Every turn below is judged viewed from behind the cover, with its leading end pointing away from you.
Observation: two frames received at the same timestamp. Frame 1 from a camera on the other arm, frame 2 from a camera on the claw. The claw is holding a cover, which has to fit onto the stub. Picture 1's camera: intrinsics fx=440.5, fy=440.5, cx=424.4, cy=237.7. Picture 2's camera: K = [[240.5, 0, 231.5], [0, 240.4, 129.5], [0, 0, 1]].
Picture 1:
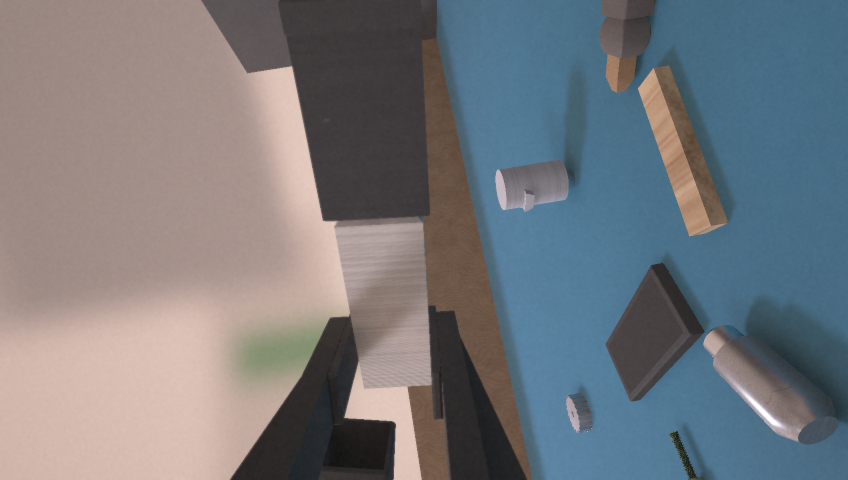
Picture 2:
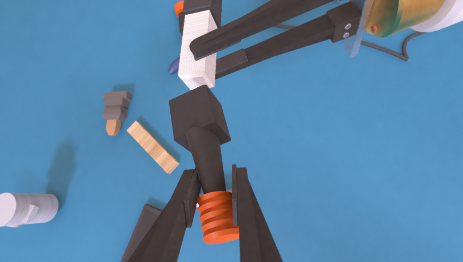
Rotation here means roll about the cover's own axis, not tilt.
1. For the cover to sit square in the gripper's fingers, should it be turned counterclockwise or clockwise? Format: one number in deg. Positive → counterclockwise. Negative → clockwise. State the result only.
-19

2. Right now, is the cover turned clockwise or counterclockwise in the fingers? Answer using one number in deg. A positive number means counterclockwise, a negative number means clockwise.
19

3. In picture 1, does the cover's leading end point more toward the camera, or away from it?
toward

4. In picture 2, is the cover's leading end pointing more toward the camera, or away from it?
away
